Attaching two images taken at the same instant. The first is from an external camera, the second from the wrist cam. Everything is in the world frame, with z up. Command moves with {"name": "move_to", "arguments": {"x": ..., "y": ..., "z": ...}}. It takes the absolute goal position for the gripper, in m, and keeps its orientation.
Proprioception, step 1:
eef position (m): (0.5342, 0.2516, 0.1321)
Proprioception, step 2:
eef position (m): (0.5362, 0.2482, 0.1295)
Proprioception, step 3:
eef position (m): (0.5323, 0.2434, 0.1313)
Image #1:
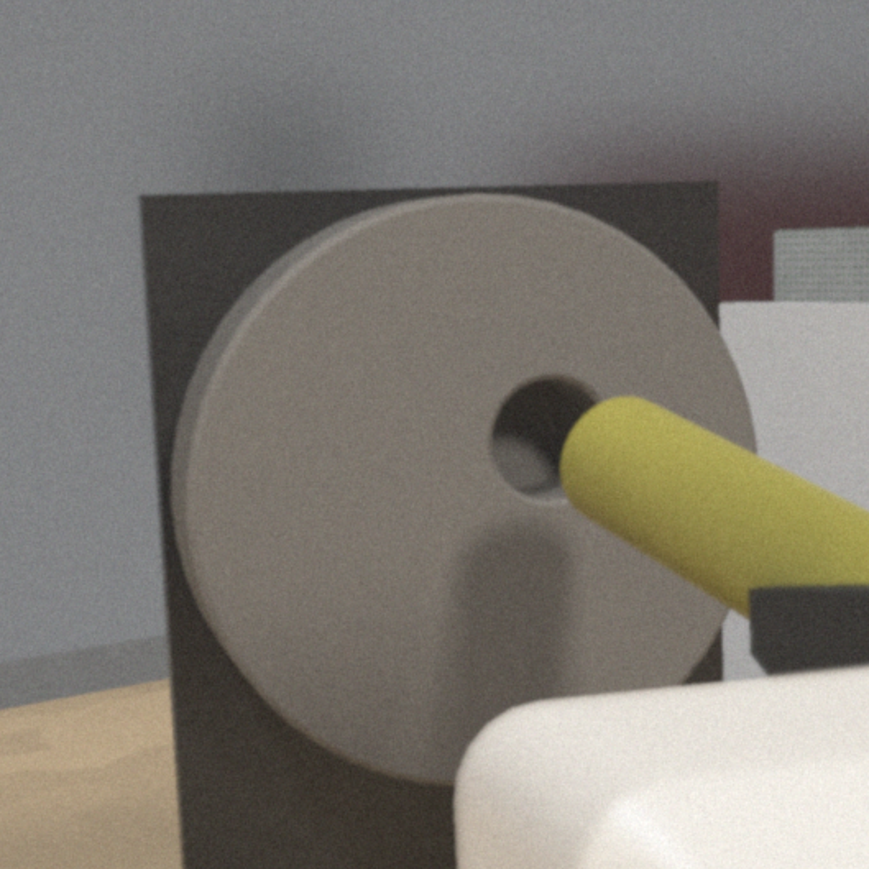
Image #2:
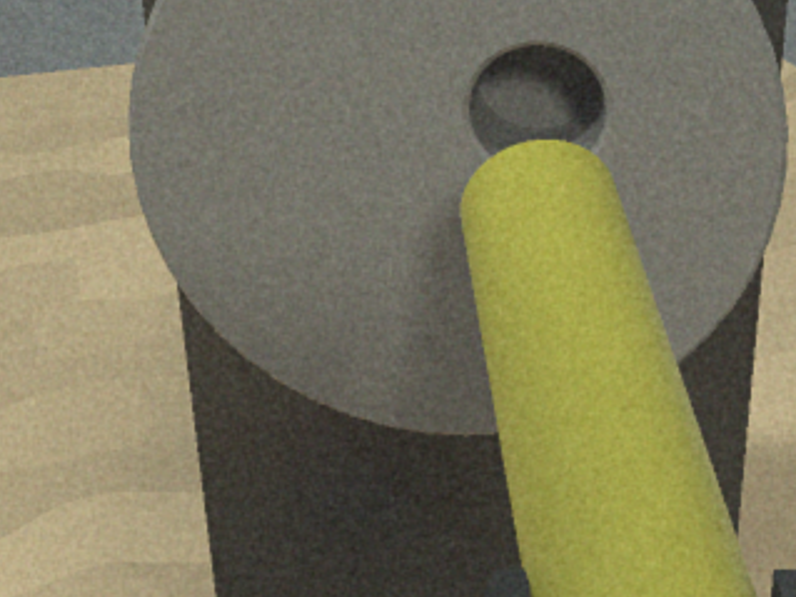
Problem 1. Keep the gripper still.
{"name": "move_to", "arguments": {"x": 0.5323, "y": 0.2434, "z": 0.1313}}
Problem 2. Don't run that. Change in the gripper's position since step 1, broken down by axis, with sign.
(-0.0019, -0.0082, -0.0008)
